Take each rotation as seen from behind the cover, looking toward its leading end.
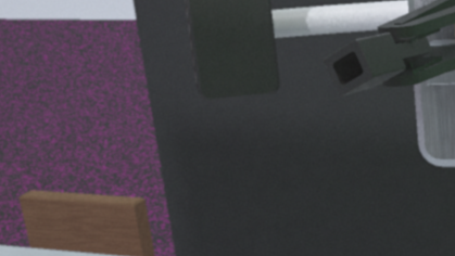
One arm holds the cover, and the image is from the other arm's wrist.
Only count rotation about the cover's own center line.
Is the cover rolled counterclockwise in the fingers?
No
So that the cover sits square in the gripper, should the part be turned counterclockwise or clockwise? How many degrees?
25 degrees counterclockwise
